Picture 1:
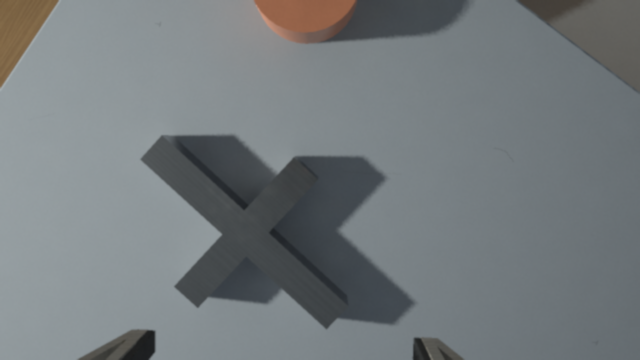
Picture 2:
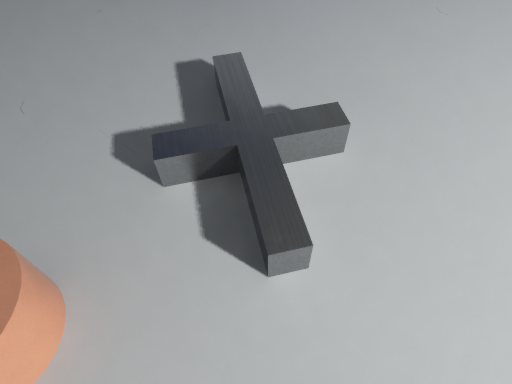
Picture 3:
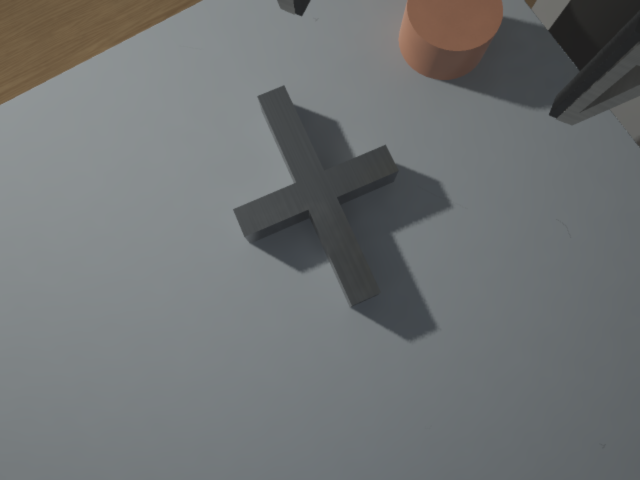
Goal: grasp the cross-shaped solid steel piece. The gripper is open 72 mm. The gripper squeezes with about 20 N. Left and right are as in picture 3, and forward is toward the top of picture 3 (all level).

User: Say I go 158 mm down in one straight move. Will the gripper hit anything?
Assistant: No.
